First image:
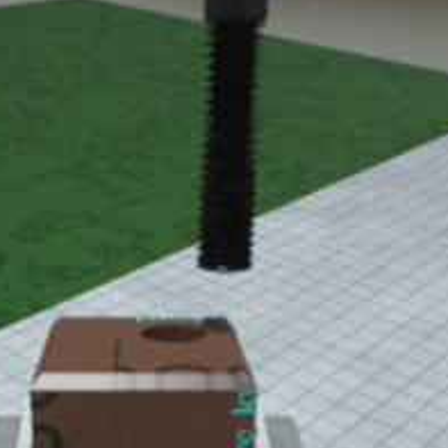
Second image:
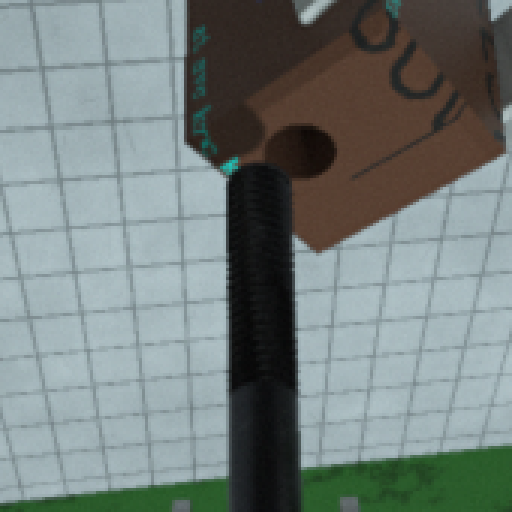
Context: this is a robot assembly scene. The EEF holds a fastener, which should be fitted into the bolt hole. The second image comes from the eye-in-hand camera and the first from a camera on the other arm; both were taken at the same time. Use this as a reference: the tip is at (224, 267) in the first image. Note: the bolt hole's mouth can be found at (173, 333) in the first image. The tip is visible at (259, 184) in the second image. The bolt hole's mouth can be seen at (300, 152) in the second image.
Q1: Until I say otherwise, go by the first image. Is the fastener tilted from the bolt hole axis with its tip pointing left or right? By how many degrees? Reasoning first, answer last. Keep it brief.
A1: Tip at (224, 267)
20 mm back along its center line: (231, 105)
If it were straight, that would be at (231, 105)
The difference has a component of 0.0 px left
At about 7.99 px/mm, that's 0.0 / 7.99 = 0.0 mm
Its back end leans asin(0.0 / 20) = 0° that way
=> 0°
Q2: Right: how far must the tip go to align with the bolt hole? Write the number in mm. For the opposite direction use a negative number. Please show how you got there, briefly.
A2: Tip at (224, 267), bolt hole at (173, 333)
Gap along the axis ≈ 8.8 mm
Pushed straight in, it lands at (221, 331)
Its miss has a component of 47.7 px right
Scale that way ≈ 7.16 px/mm
Offset = 47.7 / 7.16 = 6.7 mm
=> -6.7
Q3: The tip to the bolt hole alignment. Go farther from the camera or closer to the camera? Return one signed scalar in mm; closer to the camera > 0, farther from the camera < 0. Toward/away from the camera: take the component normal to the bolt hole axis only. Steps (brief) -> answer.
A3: The first image: tip at (224, 267), bolt hole at (173, 333)
The second image: tip at (259, 184), bolt hole at (300, 152)
Let g be the gap along the axis, d the offset away from the first image's camera, and s the offset to the right in the first image
s ≈ 6.7 mm
In the first image it looks 8.9 mm out along the axis: 0.96 g + 0.27 d - 0.01 s = 8.9
In the second image it looks -4.9 mm across the axis (right is positive): -0.85 d - 0.53 s = -4.9
Solving: g = 8.9 mm, d = 1.6 mm
=> 1.6
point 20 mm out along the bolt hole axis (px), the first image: (176, 181)
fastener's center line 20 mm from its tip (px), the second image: (261, 328)
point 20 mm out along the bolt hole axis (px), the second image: (304, 287)
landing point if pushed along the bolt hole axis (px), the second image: (257, 124)
